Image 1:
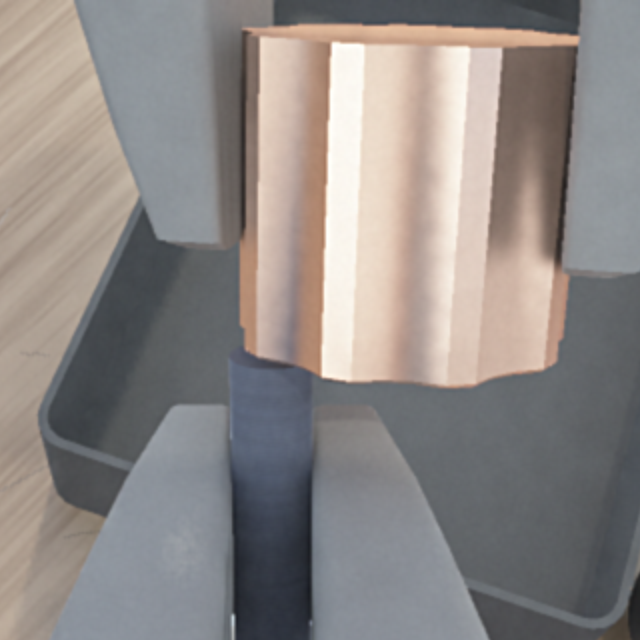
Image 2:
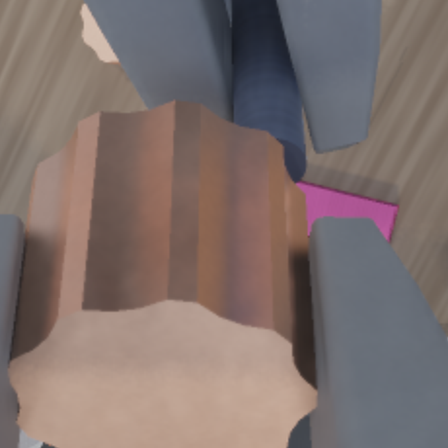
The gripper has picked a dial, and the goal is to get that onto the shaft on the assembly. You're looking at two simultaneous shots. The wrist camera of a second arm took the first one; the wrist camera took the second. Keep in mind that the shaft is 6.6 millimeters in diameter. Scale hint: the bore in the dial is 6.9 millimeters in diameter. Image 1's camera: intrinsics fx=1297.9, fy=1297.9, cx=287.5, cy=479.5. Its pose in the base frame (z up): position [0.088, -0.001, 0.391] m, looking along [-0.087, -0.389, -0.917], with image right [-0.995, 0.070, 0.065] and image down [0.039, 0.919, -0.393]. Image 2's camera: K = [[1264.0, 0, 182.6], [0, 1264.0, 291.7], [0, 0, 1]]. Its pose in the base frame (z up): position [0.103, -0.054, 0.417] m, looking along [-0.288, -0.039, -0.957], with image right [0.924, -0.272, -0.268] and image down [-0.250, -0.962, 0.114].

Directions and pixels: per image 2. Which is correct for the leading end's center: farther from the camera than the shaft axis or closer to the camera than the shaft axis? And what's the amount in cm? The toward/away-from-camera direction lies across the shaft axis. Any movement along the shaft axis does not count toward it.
Farther, 0.3 cm
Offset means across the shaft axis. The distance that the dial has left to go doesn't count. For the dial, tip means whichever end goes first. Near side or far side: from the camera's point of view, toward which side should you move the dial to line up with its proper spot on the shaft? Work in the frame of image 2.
Near side
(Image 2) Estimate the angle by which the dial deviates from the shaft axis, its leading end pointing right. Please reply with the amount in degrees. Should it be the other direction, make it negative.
1
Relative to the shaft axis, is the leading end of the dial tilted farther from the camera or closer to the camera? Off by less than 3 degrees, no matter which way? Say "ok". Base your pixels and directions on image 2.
ok
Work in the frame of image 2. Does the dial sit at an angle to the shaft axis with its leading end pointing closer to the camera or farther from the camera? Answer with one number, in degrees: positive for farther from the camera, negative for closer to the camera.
-2
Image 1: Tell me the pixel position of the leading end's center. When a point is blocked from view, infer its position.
[399, 339]
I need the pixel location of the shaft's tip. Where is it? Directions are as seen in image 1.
[271, 355]
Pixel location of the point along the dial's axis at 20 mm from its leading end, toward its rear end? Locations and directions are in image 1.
[413, 71]
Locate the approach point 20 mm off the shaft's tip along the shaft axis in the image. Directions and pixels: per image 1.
[269, 89]
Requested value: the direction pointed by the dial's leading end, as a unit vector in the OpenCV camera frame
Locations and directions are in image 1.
[-0.02, 0.93, 0.38]
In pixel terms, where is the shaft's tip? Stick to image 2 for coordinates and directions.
[270, 165]
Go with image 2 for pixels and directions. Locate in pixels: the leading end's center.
[168, 202]
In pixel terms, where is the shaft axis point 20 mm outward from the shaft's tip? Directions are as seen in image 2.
[279, 331]
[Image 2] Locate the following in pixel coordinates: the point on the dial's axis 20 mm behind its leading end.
[161, 375]
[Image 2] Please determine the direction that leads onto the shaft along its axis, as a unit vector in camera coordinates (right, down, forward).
[0.01, -0.74, 0.68]
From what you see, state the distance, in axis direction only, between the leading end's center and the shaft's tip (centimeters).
0.1 cm
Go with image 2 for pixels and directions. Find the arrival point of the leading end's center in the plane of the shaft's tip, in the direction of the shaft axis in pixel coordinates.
[168, 194]
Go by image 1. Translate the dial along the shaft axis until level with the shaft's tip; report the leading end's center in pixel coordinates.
[398, 352]
